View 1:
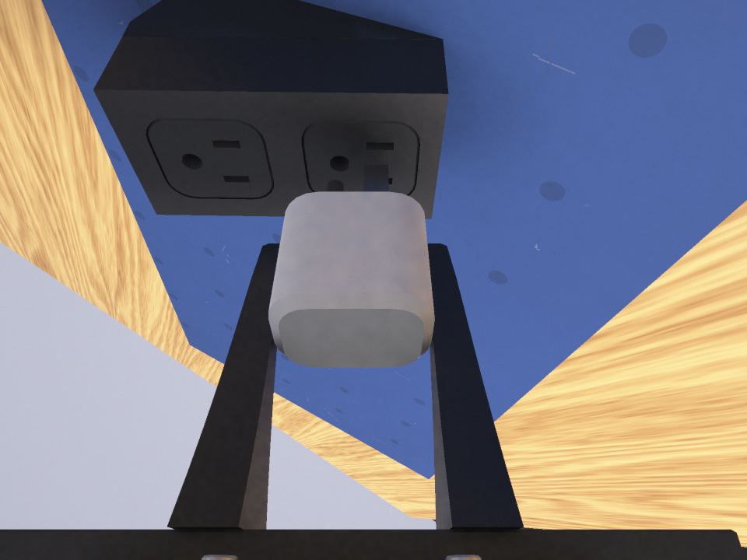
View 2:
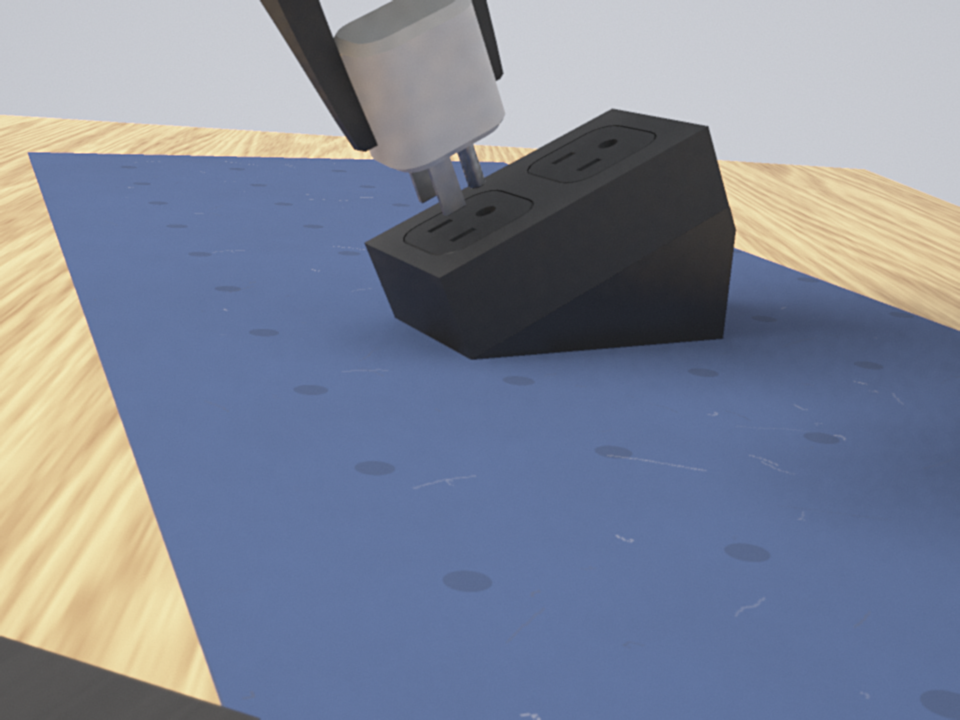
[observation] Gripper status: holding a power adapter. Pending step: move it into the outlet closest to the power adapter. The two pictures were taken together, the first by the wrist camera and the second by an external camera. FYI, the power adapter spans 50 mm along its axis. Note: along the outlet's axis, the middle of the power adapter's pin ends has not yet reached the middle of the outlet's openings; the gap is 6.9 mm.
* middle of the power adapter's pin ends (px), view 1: (357, 185)
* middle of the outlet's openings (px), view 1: (361, 164)
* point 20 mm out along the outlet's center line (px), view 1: (358, 218)
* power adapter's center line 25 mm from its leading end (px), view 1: (354, 251)
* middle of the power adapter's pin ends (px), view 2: (458, 195)
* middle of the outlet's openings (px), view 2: (467, 221)
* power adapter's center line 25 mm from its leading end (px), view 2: (429, 109)
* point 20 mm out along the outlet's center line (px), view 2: (441, 152)
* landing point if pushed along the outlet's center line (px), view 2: (467, 218)
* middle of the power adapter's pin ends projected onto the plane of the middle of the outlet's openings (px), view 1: (358, 168)
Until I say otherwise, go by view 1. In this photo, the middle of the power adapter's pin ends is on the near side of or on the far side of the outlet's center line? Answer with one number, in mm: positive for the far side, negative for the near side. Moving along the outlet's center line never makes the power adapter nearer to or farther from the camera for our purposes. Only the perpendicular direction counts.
2
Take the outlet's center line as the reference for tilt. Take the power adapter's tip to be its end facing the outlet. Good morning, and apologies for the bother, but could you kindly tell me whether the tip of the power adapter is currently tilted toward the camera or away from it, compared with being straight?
Away
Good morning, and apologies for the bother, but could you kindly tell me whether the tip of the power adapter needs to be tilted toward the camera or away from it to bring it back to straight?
Toward
